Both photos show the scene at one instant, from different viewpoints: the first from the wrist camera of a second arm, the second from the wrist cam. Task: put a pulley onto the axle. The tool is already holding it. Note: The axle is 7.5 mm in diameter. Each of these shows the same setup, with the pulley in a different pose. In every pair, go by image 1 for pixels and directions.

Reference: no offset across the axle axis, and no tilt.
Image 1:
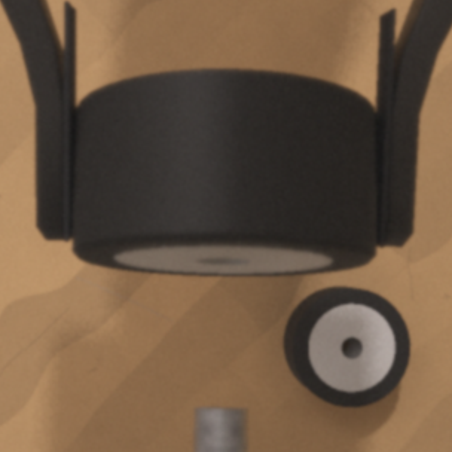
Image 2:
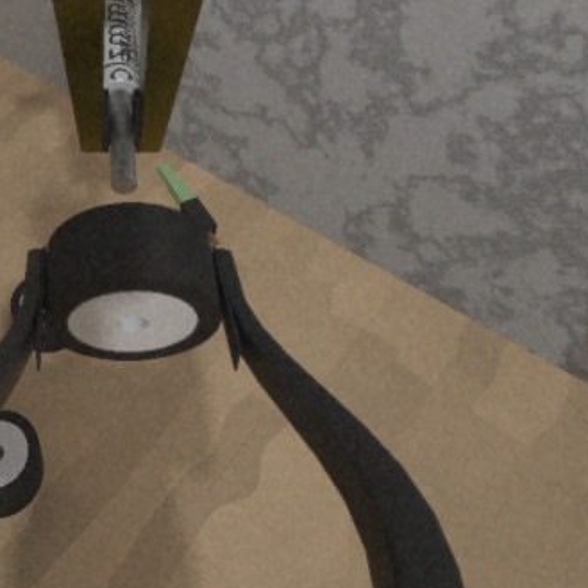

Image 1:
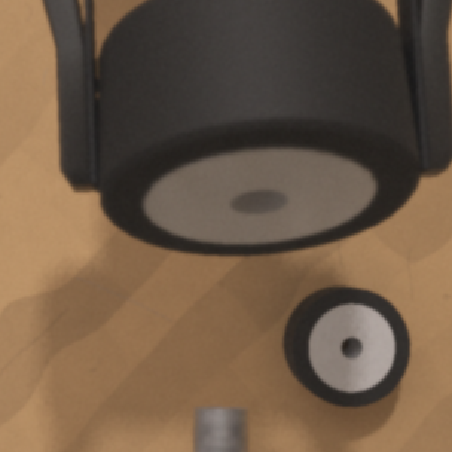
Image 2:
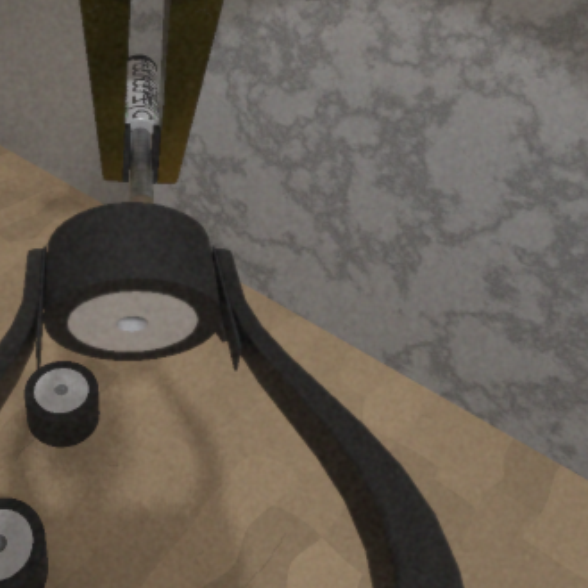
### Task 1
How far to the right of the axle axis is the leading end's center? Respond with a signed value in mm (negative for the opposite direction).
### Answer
5
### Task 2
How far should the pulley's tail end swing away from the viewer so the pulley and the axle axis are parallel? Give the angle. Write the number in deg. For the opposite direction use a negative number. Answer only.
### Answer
-13
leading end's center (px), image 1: (259, 202)
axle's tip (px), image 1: (221, 408)

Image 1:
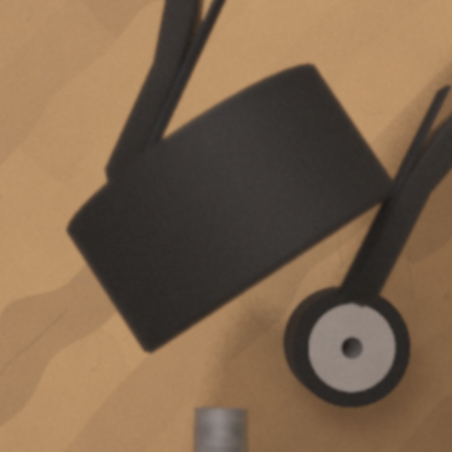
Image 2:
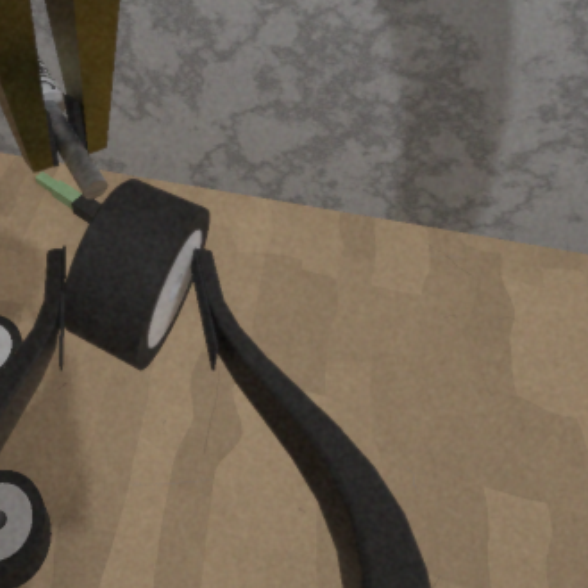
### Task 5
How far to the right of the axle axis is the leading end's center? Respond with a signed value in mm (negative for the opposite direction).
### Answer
7
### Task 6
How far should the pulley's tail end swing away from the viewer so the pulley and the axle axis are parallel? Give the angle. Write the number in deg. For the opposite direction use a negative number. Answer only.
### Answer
5
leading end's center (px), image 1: (272, 274)
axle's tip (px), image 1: (221, 408)

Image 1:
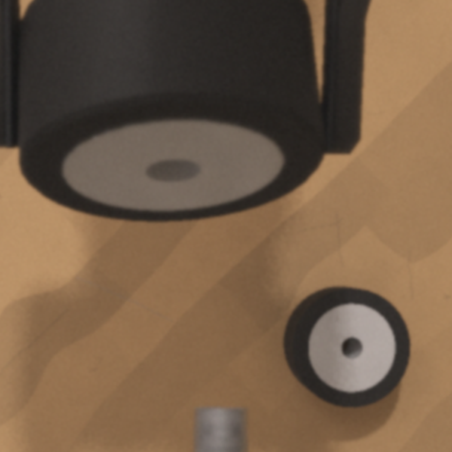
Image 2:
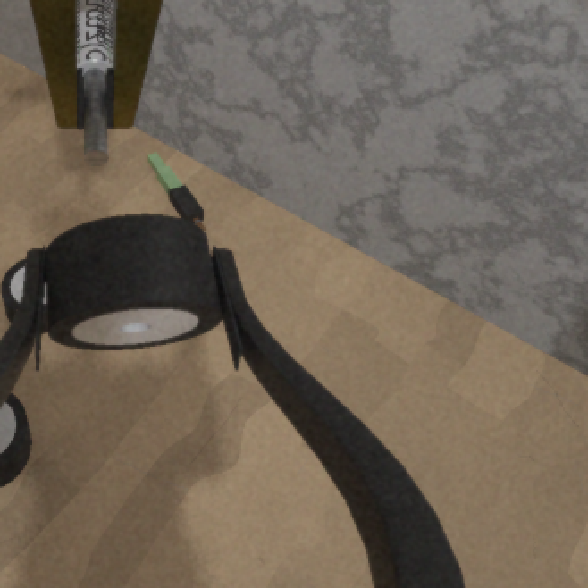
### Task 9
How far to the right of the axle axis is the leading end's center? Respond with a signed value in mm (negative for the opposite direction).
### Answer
-7
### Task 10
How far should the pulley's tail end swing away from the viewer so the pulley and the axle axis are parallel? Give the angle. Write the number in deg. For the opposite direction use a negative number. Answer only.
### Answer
-11
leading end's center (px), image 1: (173, 171)
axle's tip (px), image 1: (221, 408)

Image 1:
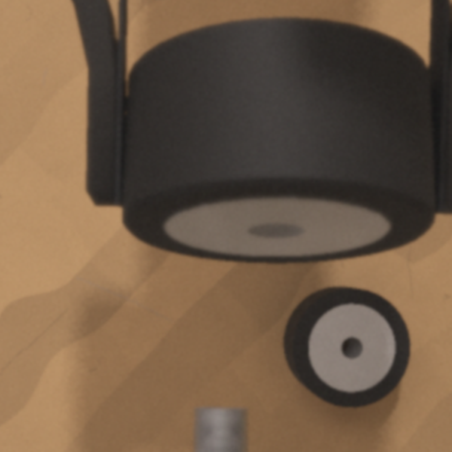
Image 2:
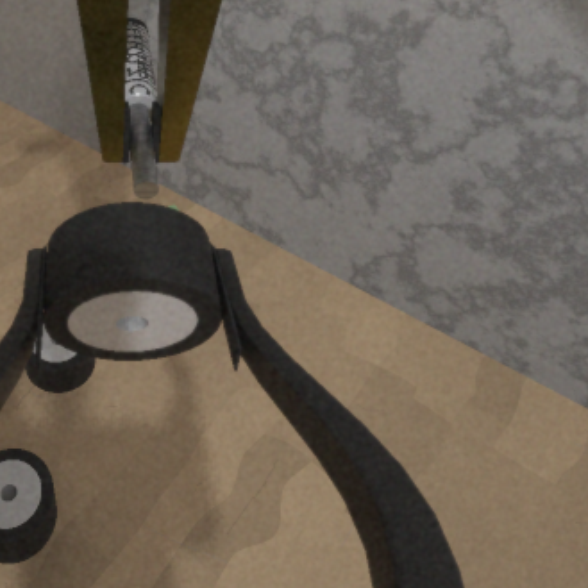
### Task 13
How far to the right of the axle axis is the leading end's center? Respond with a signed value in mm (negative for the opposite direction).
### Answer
7
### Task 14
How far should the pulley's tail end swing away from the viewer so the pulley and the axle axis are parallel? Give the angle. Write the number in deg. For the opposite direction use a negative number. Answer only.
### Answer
-6
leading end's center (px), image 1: (276, 231)
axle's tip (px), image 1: (221, 408)

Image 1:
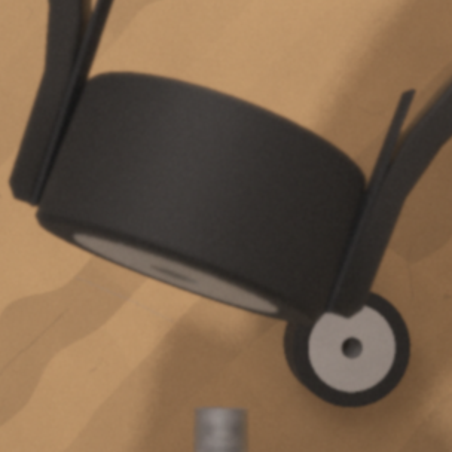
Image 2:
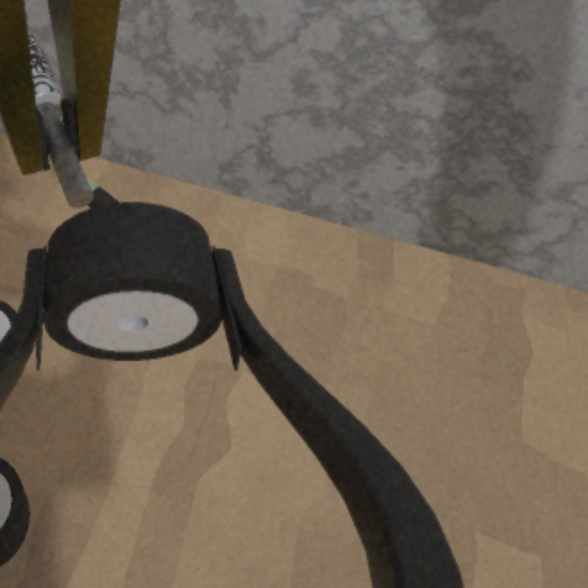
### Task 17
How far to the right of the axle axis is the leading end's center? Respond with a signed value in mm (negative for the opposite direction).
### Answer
-7
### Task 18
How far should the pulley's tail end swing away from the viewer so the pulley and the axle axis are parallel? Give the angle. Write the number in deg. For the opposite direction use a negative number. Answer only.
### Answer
0
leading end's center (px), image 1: (175, 275)
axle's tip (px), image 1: (221, 408)
